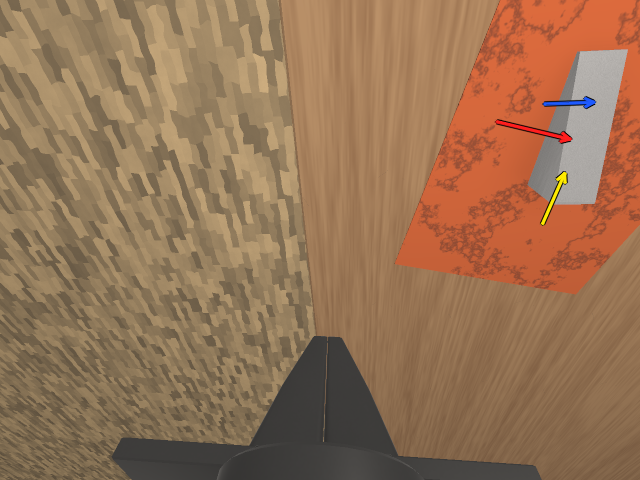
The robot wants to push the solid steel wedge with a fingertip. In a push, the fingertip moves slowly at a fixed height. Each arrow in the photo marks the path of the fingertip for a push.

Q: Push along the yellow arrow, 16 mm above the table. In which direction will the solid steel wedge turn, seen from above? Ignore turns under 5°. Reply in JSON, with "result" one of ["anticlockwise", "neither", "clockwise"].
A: {"result": "neither"}
